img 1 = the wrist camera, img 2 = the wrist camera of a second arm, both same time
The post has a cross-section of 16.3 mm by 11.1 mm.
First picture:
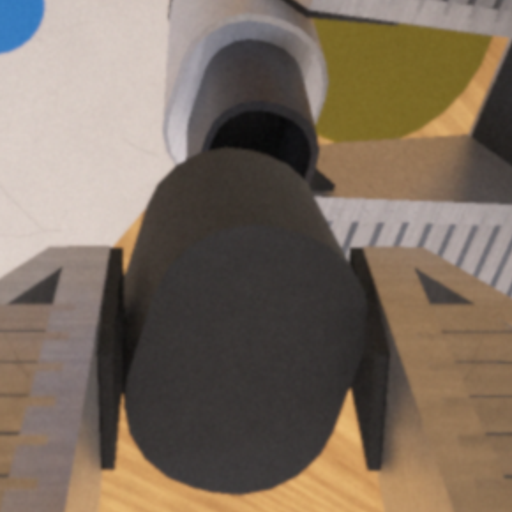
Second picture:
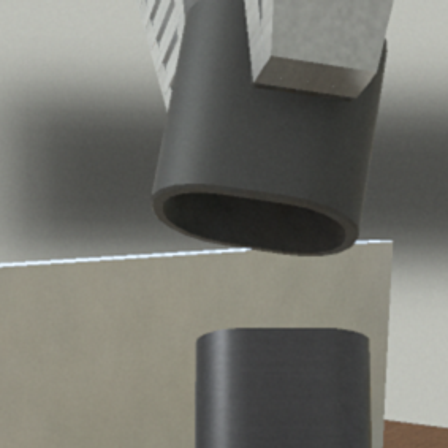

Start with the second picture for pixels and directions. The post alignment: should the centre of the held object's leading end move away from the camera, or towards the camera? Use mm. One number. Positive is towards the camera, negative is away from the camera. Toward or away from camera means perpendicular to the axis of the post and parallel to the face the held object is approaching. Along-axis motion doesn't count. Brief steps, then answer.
The second picture: leading end at (253, 224), post at (282, 344)
The first picture: leading end at (221, 262), post at (251, 178)
Let g be the gap along the axis, d the offset away from the second picture's camera, and s the offset to the right in the second picture
s ≈ -2.7 mm
In the second picture it looks 11.8 mm out along the axis: 0.96 g - 0.27 d = 11.8
In the first picture it looks -3.4 mm across the axis (right is positive): -0.91 d + 0.41 s = -3.4
Solving: g = 13.0 mm, d = 2.5 mm
Final answer: +2.5
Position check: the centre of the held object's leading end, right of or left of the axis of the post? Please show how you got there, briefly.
Leading end at (253, 224), post at (282, 344)
Gap along the axis ≈ 12.9 mm
Pushed straight on, it lands at (253, 351)
Its miss has a component of 28.5 px left
Scale that way ≈ 10.52 px/mm
Offset = 28.5 / 10.52 = 2.7 mm
Final answer: left
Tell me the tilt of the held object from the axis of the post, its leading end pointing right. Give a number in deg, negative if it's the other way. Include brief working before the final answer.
Leading end at (253, 224)
10 mm back along its center line: (269, 130)
If it were straight, that would be at (253, 130)
The difference has a component of 16.3 px right
At about 9.97 px/mm, that's 16.3 / 9.97 = 1.6 mm
Its rear end leans asin(1.6 / 10) = 9° that way, so its leading end points left
Final answer: -9
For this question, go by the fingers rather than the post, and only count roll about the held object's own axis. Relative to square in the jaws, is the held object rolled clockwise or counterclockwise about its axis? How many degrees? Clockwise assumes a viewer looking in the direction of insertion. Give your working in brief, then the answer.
Across its leading end, its midline runs from (150, 208) to (358, 240)
Square in the fingers, that would run from (152, 197) to (350, 249)
So it's rolled about 17° clockwise
Final answer: clockwise, 17 degrees
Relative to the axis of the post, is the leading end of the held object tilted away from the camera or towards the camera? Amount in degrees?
away, 1 degree
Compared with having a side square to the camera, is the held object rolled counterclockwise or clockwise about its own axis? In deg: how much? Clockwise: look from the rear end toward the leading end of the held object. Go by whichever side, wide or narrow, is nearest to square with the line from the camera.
clockwise, 4 degrees
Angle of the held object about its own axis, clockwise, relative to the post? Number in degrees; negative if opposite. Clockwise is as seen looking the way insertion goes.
+1
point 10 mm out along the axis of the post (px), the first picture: (256, 227)
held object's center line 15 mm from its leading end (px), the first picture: (239, 335)
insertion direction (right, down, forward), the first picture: [0.00, -0.38, 0.92]
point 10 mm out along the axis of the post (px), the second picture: (281, 243)
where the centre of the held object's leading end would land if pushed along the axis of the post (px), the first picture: (218, 195)
